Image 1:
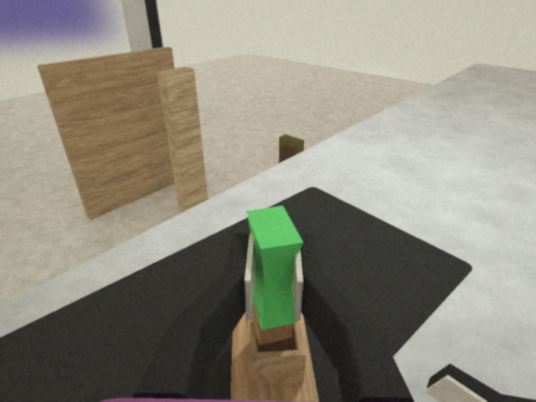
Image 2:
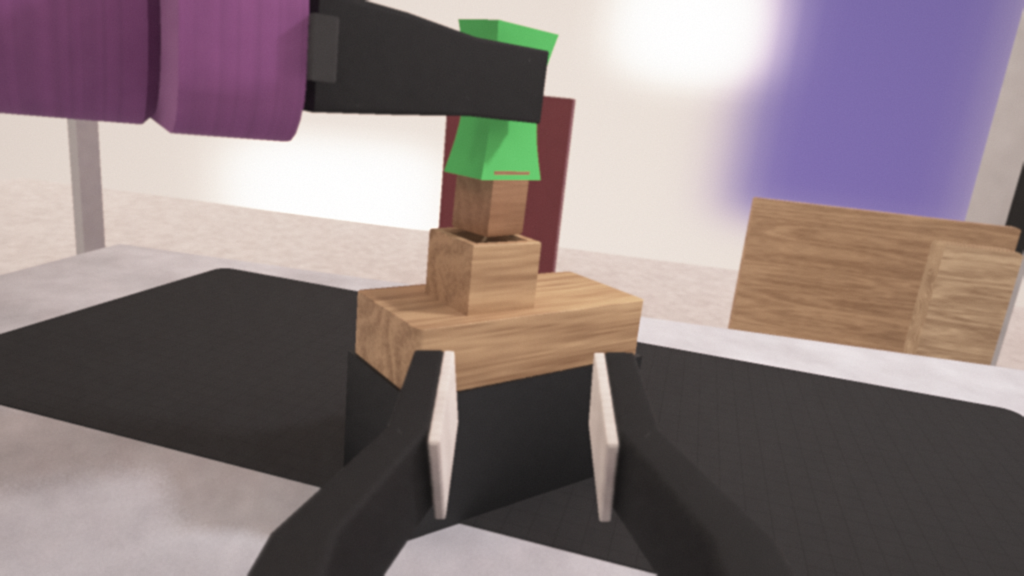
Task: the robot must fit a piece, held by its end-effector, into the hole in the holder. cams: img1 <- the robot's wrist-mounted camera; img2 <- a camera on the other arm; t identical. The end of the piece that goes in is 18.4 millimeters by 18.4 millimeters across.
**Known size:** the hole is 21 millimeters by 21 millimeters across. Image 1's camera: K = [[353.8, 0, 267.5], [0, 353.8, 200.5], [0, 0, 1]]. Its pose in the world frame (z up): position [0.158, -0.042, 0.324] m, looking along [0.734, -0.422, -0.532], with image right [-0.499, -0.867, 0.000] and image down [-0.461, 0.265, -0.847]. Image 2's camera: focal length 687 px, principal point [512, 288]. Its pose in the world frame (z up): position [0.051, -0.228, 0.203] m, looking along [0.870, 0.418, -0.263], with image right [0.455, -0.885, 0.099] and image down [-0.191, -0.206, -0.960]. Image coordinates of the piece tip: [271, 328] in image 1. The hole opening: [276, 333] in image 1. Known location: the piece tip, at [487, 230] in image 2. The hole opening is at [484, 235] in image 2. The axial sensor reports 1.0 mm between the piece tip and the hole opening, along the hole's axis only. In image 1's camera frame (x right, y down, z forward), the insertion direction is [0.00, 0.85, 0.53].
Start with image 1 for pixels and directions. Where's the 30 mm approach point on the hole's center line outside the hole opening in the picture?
[276, 295]

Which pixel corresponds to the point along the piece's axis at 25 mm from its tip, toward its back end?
[271, 296]

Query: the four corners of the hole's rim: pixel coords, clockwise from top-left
[256, 319], [292, 317], [297, 348], [258, 351]

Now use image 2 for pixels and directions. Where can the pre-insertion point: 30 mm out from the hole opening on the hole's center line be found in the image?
[492, 151]

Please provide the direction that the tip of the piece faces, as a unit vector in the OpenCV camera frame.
[-0.12, 0.96, 0.26]

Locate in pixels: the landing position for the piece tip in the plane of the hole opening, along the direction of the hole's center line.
[486, 233]

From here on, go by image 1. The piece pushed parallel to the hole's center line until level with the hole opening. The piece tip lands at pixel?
[271, 329]

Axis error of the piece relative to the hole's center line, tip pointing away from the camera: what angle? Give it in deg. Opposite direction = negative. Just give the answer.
-1.1

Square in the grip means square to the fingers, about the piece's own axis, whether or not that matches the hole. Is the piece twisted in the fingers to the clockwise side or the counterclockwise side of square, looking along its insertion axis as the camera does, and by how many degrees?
the counterclockwise side, 15.6 degrees

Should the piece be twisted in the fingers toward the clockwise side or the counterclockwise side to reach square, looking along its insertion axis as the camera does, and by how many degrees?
the clockwise side, 15.6 degrees

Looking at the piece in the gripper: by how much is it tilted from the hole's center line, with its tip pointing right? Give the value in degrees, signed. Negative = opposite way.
-0.3

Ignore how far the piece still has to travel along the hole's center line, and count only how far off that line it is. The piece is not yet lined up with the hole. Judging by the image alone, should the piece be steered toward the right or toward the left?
Toward the right

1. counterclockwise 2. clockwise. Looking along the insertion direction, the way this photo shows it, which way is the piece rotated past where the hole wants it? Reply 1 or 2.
1

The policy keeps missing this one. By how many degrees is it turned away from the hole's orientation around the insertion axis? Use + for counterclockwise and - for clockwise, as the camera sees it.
10.7°

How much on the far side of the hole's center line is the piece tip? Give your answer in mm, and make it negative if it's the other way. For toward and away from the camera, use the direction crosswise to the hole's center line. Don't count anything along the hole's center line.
+2.3

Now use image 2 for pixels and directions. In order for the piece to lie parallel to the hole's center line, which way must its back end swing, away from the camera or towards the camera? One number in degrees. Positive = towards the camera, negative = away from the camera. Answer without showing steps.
+0.3
